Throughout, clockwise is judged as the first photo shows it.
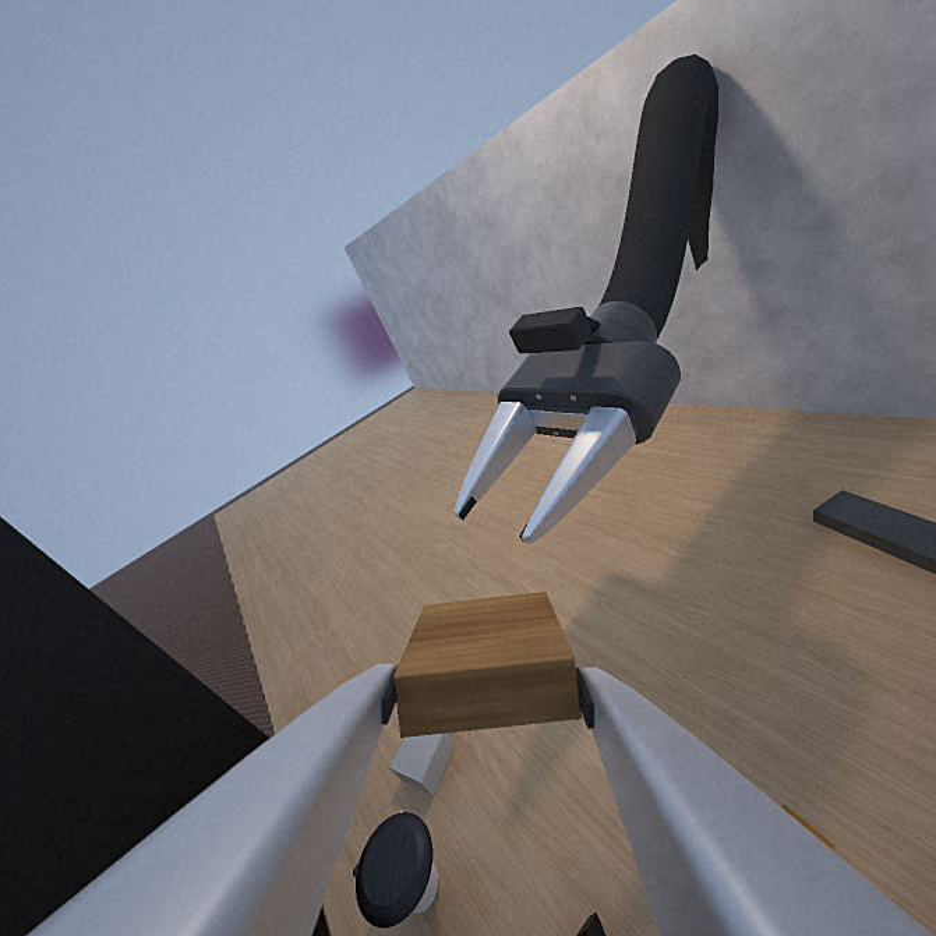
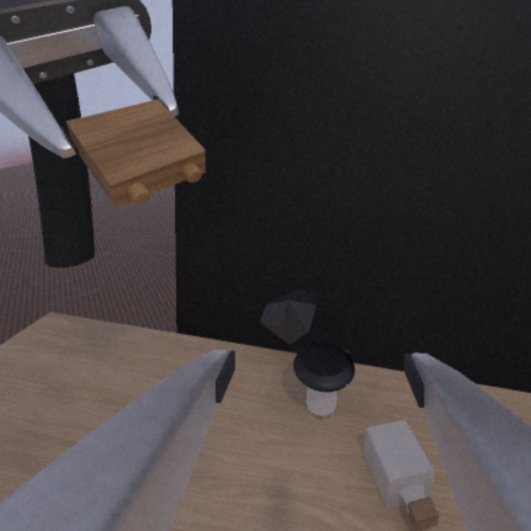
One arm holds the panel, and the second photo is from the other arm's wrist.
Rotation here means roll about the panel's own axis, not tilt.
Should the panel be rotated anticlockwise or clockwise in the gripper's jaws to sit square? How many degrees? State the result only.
Clockwise, 7.0°
